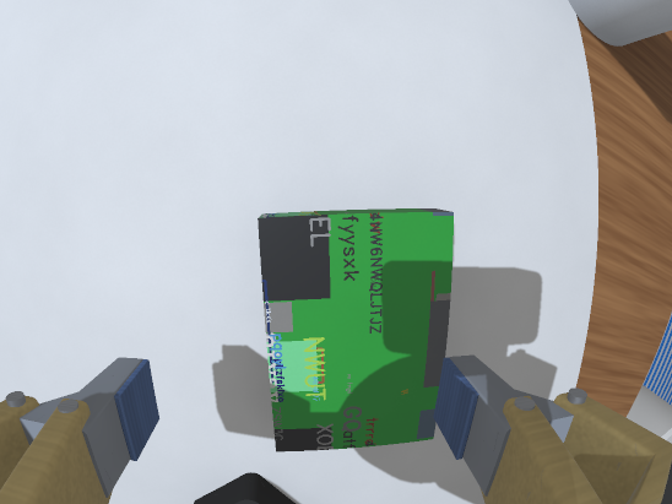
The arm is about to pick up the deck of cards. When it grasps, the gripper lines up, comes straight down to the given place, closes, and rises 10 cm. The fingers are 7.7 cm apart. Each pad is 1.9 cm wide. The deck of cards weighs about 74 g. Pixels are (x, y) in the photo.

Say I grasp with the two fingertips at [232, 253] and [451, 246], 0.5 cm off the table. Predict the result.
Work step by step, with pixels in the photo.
Way in: clear.
The fingers overlap it by 1.2 cm from their tips.
Width at the pads: 6.1 cm
Once gripped, the pads press on it head-on.
Weight: about 74 g
Center of mass: [356, 336], 3.1 cm horizontally from the middle of where it's gripped
The pads can hold that.
Answer: It's held firmly, and lifts cleanly.
